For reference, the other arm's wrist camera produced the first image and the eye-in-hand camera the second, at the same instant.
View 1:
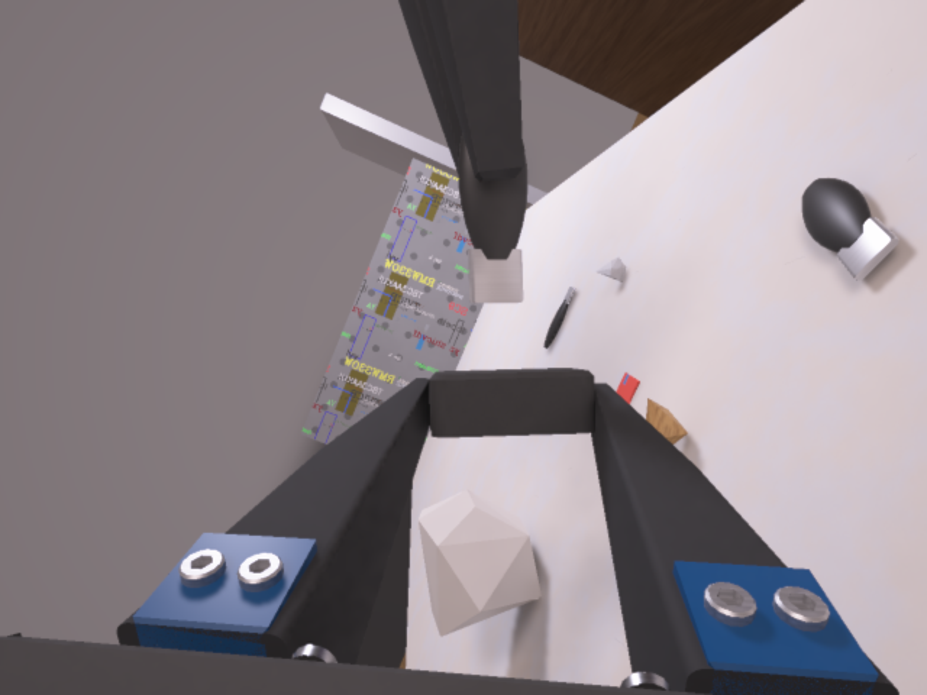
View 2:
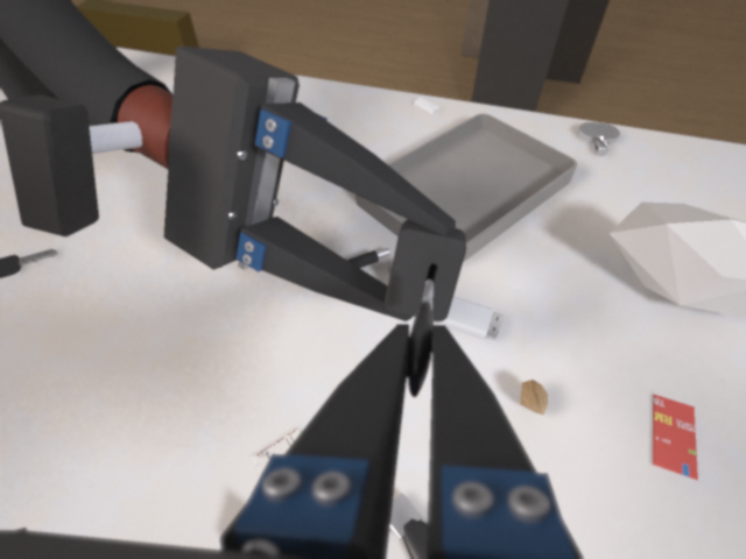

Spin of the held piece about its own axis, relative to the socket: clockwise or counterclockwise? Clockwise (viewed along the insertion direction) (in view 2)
counterclockwise
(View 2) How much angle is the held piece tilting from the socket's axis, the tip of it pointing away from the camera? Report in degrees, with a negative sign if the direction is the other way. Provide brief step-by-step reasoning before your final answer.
Tip at (429, 296)
50 mm back along its center line: (417, 367)
If it were straight, that would be at (420, 368)
The difference has a component of 0.6 px toward the camera
At about 2.51 px/mm, that's 0.6 / 2.51 = 0.2 mm
Its rear end leans asin(0.2 / 50) = 0° that way
Answer: 0
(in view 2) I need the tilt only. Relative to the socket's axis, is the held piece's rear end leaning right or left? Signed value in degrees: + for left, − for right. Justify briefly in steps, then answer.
Tip at (429, 296)
50 mm back along its center line: (417, 367)
If it were straight, that would be at (420, 368)
The difference has a component of 3.8 px left
At about 3.12 px/mm, that's 3.8 / 3.12 = 1.2 mm
Its rear end leans asin(1.2 / 50) = 1° that way, so its tip points right
Answer: 1
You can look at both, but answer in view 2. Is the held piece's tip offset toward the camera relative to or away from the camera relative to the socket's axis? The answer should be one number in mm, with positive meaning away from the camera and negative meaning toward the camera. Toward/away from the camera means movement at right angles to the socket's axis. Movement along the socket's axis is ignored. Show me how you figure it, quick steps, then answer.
View 2: tip at (429, 296), socket at (430, 280)
View 1: tip at (496, 303), socket at (505, 370)
Let g be the gap along the axis, d the offset away from view 2's camera, and s the offset to the right in view 2
s ≈ 0.4 mm
In view 2 it looks 6.8 mm out along the axis: 0.44 g + 0.9 d = 6.8
In view 1 it looks 19.4 mm out along the axis: 1.0 g + 0.01 d + 0.03 s = 19.4
Solving: g = 19.4 mm, d = -1.9 mm
Answer: -1.9
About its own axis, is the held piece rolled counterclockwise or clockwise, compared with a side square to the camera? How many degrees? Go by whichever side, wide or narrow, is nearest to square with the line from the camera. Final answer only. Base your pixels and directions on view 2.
8° counterclockwise
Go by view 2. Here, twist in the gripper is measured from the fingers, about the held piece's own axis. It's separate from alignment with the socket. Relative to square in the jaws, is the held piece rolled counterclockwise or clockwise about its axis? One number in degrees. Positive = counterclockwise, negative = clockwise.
0
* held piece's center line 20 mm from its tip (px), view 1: (494, 232)
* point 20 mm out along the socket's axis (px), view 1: (503, 300)
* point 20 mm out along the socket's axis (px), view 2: (427, 300)
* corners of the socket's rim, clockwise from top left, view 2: (430, 263), (438, 264), (430, 296), (422, 294)
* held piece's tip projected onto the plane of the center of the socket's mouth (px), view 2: (431, 276)
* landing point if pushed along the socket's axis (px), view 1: (498, 370)
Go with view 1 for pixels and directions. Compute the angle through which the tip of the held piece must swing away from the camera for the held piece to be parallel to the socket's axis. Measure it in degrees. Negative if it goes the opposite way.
-1
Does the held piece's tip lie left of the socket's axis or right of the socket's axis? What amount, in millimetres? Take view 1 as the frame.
2.0 mm left
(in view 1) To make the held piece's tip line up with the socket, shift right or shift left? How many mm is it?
2.0 mm right
